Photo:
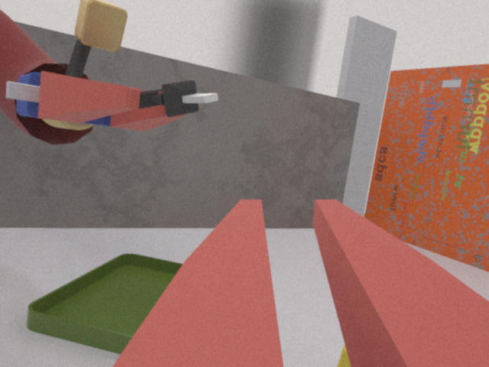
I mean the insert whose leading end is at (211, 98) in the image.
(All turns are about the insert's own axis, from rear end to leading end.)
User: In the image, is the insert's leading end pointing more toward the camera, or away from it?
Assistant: Toward

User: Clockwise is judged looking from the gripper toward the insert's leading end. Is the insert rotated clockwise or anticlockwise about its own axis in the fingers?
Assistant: Clockwise

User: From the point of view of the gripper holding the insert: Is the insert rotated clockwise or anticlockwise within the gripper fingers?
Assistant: Clockwise

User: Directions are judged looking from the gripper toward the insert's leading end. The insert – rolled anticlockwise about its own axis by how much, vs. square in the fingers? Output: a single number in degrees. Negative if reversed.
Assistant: -17
